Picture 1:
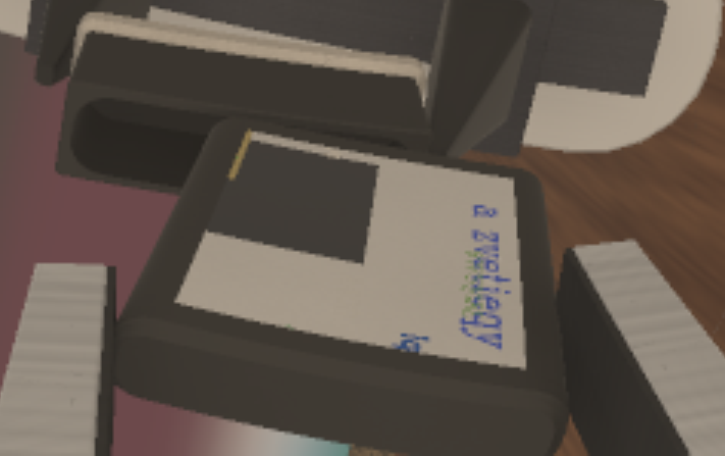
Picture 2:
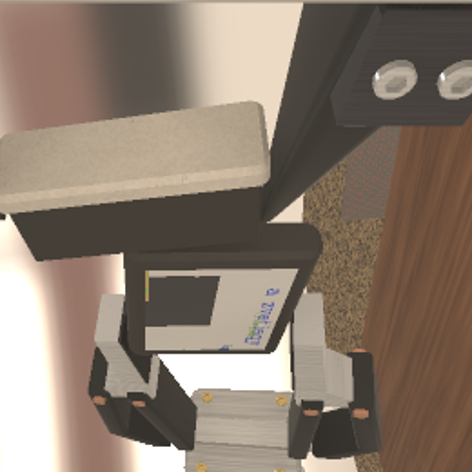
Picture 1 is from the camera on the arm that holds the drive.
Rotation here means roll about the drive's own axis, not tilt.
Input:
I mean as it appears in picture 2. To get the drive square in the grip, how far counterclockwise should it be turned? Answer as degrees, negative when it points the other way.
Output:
-8.2
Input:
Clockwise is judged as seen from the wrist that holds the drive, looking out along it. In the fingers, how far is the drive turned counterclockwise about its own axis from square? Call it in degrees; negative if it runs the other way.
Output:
-8.2
